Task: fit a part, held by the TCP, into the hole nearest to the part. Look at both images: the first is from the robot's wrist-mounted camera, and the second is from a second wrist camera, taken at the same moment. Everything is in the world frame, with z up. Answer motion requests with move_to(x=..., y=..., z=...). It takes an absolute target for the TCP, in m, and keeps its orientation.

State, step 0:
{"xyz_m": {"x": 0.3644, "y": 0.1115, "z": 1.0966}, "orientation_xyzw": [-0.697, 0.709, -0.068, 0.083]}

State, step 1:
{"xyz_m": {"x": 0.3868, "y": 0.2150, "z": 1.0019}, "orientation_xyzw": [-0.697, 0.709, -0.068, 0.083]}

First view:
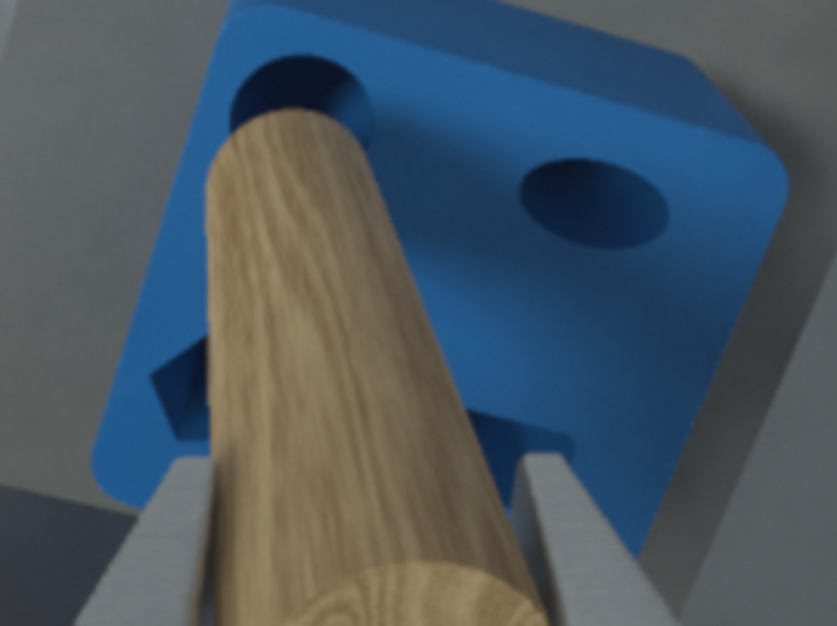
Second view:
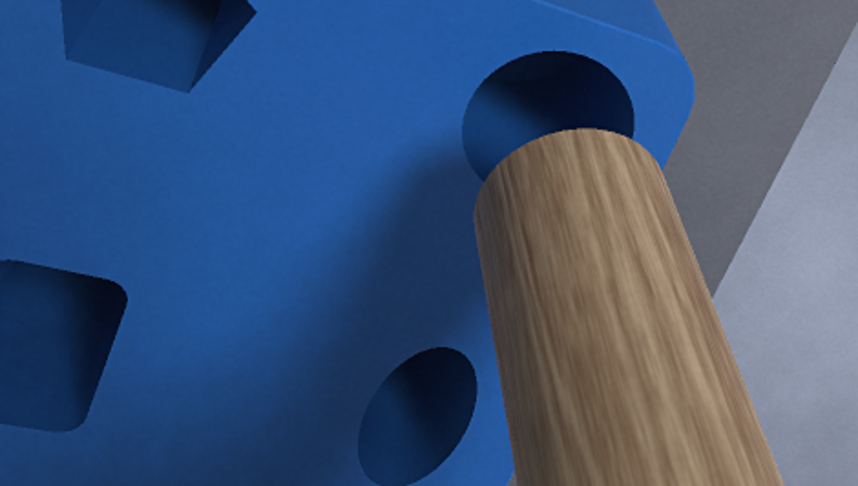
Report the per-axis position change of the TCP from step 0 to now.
{"x": 0.0224, "y": 0.1035, "z": -0.0947}
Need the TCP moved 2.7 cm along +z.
move_to(x=0.3868, y=0.2150, z=1.0289)
